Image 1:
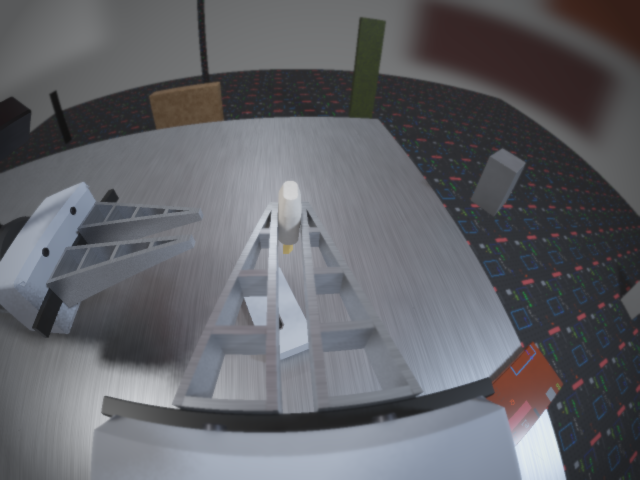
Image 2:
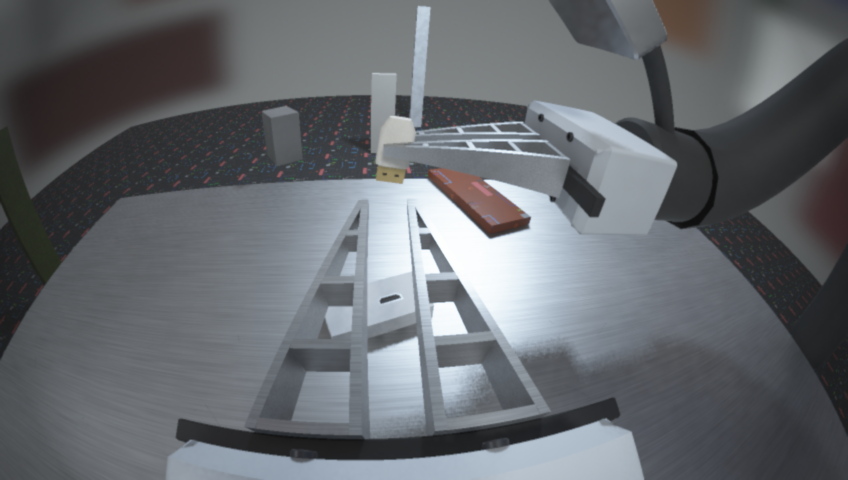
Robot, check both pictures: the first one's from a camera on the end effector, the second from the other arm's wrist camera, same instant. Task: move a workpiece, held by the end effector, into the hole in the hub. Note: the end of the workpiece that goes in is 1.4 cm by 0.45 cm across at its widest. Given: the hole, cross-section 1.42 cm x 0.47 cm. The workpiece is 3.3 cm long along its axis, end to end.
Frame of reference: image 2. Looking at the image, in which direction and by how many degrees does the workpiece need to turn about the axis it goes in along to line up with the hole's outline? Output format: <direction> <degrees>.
counterclockwise 21

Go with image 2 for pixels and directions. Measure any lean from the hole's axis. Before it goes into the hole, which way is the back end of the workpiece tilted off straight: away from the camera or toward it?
The back end is tilted 3° away from the camera.

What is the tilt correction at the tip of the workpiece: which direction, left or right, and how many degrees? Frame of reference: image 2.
Right, 8°

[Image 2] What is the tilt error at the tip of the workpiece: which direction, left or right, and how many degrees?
Left, 8°

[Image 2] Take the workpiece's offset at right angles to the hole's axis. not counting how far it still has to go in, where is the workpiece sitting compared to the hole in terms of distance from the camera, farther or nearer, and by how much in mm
farther, 10.0 mm

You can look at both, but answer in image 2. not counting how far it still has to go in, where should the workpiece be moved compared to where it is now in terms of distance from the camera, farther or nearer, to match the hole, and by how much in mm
nearer, 10.0 mm

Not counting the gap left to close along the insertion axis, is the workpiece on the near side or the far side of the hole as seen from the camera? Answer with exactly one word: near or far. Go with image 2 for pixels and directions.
far
